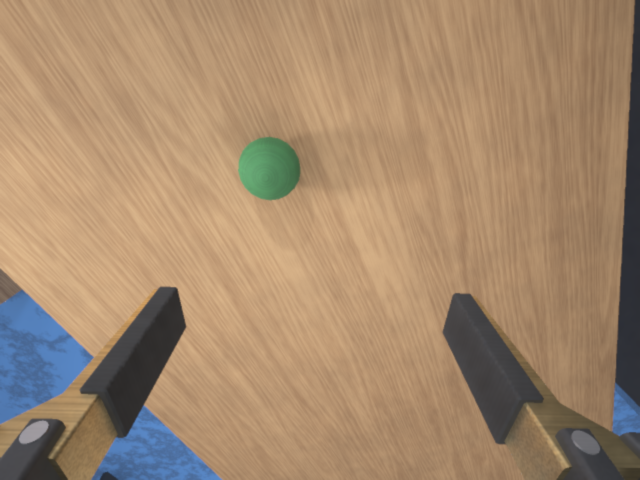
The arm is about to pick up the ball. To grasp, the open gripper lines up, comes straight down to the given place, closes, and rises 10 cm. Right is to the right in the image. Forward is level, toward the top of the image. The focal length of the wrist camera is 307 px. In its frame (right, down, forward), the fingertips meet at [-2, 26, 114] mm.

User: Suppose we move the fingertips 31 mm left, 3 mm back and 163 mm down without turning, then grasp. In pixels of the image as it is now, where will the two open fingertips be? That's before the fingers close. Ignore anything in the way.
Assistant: [223, 183] and [339, 186]

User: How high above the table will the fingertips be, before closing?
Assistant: 28 mm

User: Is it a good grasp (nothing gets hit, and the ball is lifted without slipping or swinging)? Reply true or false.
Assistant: true
